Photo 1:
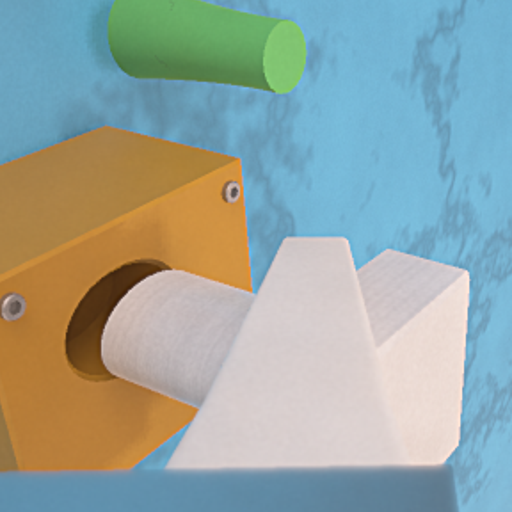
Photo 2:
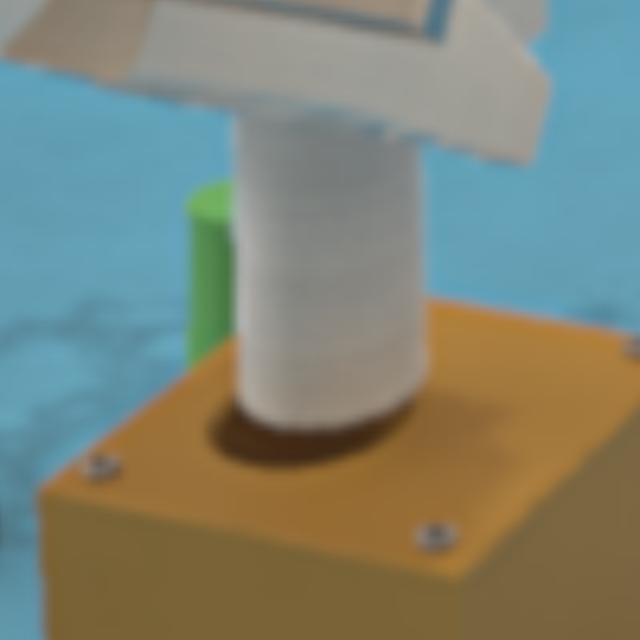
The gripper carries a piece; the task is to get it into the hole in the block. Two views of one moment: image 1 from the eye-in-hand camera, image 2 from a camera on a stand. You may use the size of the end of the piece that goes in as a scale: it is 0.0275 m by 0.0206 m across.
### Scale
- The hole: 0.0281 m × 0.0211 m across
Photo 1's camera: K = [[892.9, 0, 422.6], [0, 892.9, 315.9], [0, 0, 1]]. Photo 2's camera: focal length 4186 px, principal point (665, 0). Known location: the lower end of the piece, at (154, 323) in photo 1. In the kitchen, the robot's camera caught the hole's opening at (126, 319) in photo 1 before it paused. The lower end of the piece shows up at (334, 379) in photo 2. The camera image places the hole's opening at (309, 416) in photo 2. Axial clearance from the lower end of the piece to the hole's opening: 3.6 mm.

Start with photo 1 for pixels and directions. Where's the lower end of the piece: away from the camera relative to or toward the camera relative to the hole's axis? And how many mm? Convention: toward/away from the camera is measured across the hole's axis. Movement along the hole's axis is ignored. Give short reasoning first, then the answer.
Photo 1: leading end at (154, 323), hole at (126, 319)
Photo 2: leading end at (334, 379), hole at (309, 416)
Let g be the gap along the axis, d the offset away from photo 1's camera, and s the offset downward in photo 1
s ≈ -1.1 mm
In photo 1 it looks 5.2 mm out along the axis: 0.75 g + 0.66 d = 5.2
In photo 2 it looks 3.2 mm across the axis (right is positive): 0.94 d + 0.34 s = 3.2
Solving: g = 3.6 mm, d = 3.8 mm
So: away, 3.8 mm

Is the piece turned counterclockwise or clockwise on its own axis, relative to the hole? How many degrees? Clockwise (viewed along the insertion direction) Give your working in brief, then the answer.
Across its leading end, its midline runs from (148, 277) to (160, 367)
Matched to the hole, that would run from (147, 278) to (161, 366)
So it's rolled about 1° clockwise
So: clockwise, 1 deg
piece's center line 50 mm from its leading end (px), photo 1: (371, 400)
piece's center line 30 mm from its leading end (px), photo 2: (328, 147)
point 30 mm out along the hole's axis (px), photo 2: (302, 184)
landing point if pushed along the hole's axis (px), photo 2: (335, 407)
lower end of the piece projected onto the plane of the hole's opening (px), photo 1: (140, 318)

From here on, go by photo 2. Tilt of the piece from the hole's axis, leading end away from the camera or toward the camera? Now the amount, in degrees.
0 deg
